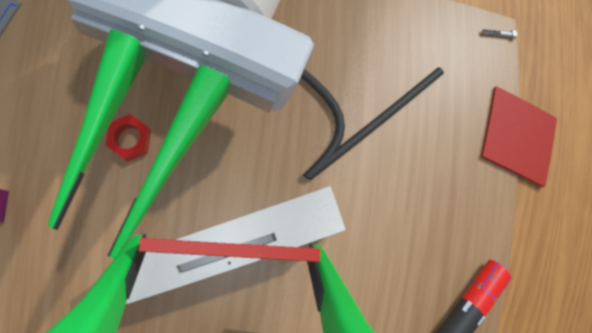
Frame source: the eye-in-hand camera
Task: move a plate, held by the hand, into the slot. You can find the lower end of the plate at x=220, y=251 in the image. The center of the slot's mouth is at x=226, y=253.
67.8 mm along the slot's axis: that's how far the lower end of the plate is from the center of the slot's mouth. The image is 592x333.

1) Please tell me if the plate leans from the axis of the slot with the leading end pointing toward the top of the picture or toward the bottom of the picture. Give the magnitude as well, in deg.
1 deg down
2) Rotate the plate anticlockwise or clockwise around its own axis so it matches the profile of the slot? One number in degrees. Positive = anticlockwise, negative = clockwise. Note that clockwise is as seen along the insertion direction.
22
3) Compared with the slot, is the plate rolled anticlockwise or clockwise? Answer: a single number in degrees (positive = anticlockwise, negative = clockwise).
-22
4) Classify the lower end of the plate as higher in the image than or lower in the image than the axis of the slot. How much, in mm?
2 mm higher
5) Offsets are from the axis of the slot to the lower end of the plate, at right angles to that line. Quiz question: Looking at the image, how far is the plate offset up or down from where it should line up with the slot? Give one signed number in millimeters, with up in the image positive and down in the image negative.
+2 mm
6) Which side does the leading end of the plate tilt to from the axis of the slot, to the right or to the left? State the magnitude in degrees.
4 deg left
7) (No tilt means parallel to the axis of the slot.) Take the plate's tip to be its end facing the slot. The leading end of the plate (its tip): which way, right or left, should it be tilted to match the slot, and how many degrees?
Right, 4°
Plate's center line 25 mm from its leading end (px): x=224, y=250
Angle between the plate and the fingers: 28 deg
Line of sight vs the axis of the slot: 1 deg
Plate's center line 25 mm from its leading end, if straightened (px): x=219, y=252
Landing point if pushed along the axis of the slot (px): x=222, y=249
